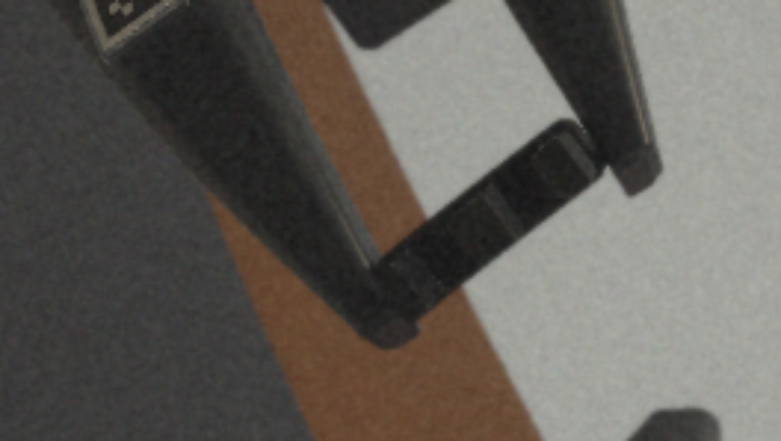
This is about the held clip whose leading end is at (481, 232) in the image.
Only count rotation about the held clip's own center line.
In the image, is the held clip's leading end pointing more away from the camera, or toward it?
Toward
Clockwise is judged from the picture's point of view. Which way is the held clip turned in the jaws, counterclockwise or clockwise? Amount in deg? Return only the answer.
Counterclockwise, 4.9°
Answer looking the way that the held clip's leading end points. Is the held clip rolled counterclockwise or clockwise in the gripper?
Clockwise
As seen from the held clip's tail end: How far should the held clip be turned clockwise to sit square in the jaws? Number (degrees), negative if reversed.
-4.9
